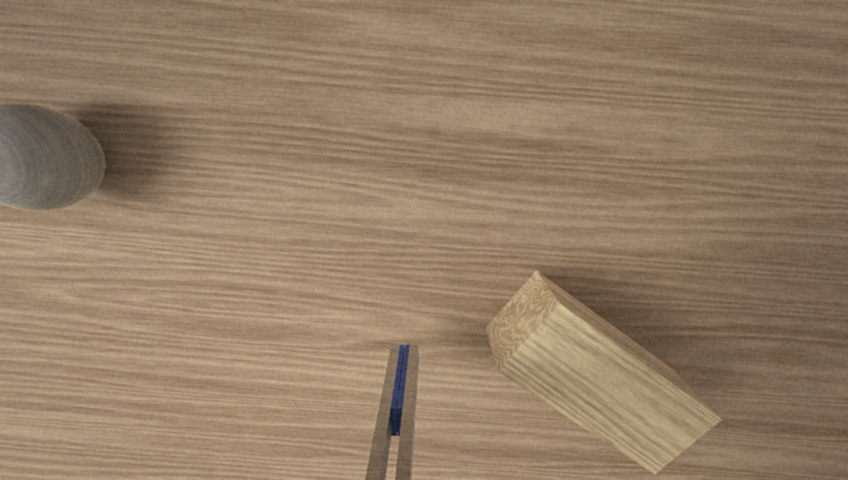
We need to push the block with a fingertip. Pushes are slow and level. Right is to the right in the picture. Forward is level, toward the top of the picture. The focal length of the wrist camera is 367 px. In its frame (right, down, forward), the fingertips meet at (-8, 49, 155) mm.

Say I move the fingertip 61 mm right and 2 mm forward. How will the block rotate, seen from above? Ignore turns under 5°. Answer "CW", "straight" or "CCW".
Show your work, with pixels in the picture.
The push goes from (404, 356) to (550, 355).
In the picture, it goes mostly right.
The center of mass is at (593, 369). Projected to the push's height, it's at (600, 379).
The push's line passes above the center of mass.
Pushing right, above the center of mass, turns it clockwise.
Answer: CW
